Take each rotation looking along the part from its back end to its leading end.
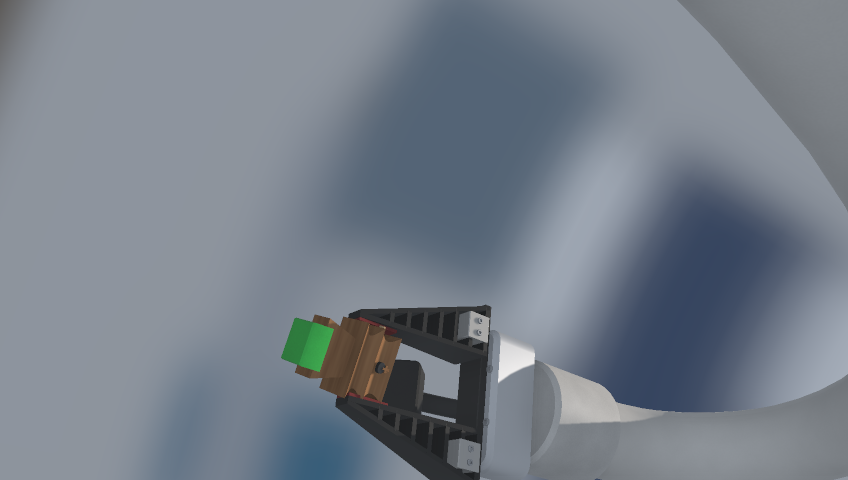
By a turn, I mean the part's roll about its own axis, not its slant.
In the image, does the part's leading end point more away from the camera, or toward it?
Toward

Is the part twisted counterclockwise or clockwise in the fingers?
Counterclockwise

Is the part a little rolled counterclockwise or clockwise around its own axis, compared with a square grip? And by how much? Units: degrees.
Counterclockwise, 20°
